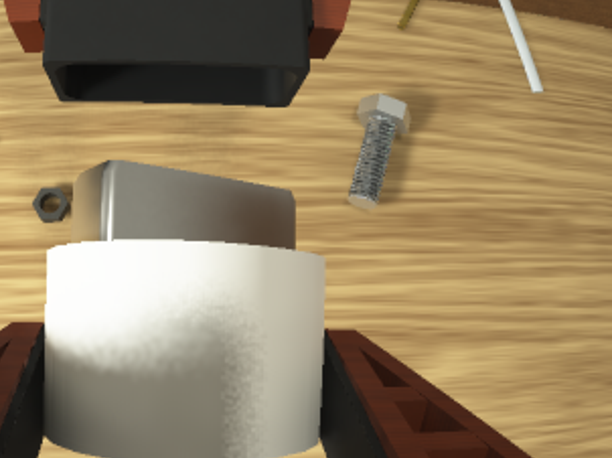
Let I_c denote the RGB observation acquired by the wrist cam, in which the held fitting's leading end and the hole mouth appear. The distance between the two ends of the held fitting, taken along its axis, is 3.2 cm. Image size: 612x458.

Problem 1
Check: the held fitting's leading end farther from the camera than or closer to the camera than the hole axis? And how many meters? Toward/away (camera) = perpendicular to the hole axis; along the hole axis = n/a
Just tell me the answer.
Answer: 0.005 m closer

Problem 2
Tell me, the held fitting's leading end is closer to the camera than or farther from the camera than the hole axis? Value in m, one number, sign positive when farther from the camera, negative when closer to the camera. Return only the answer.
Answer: -0.005

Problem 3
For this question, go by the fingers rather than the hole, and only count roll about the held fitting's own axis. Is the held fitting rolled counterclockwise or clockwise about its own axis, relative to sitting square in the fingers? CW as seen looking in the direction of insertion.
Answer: Clockwise

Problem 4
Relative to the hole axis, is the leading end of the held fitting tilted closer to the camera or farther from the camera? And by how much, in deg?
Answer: 0 degrees

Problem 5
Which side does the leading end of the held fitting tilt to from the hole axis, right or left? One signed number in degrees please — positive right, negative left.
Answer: 0

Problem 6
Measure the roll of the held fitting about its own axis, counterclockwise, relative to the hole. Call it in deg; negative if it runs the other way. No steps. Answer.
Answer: -31
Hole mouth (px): (175, 84)
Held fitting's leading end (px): (190, 181)
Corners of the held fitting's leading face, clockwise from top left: (76, 174), (111, 158), (295, 190), (249, 200)
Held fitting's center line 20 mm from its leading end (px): (186, 337)
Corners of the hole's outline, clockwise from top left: (51, 64), (301, 70), (281, 105), (66, 100)
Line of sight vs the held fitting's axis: 78 degrees
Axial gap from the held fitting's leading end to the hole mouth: 0.015 m
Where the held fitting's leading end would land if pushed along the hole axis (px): (191, 71)
